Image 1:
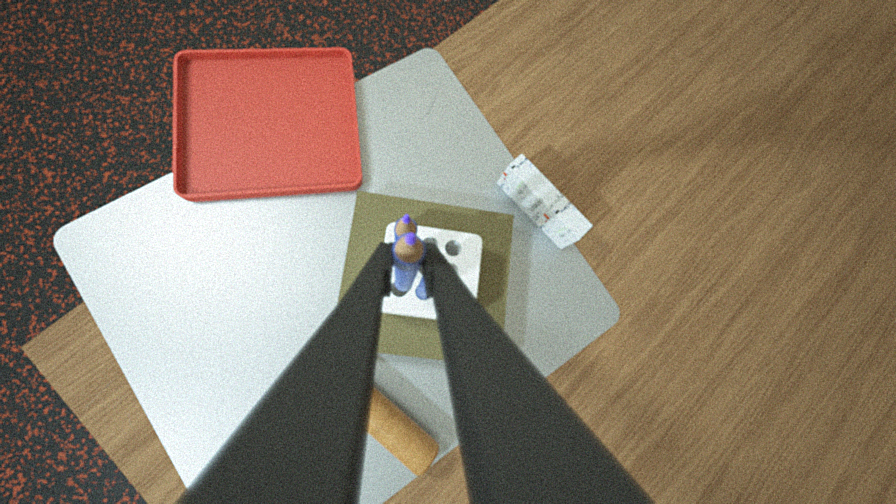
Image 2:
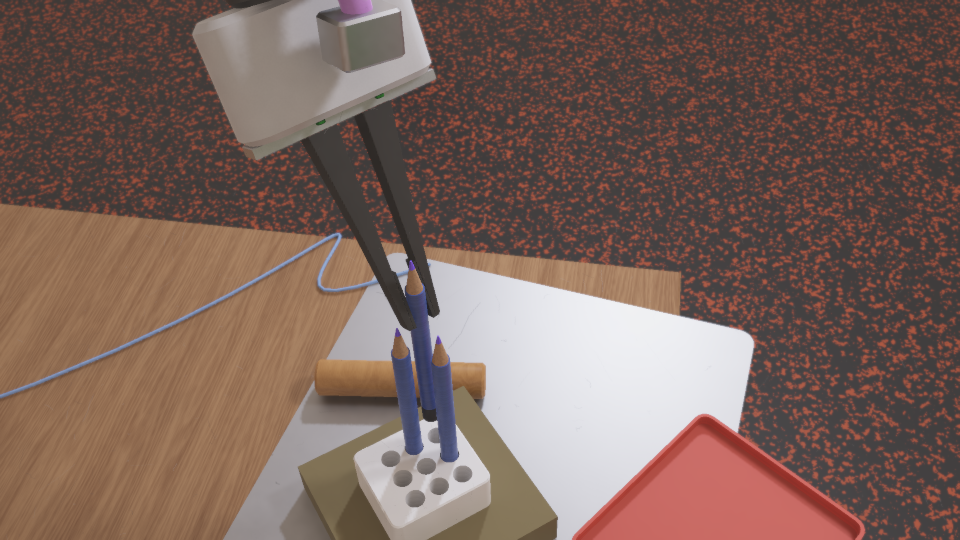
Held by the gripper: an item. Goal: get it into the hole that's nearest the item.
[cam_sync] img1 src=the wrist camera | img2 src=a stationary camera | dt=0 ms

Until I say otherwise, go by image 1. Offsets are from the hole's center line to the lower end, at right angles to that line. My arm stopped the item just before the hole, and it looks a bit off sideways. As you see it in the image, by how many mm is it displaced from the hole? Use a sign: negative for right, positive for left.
-2.4 mm
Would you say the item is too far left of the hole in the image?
No
